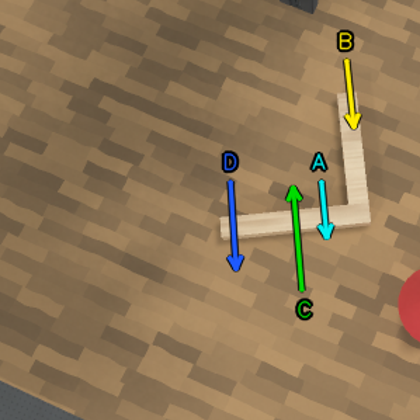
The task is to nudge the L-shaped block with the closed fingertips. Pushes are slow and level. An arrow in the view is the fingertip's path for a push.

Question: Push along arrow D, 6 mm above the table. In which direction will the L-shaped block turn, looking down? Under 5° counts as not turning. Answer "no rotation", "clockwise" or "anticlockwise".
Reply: anticlockwise
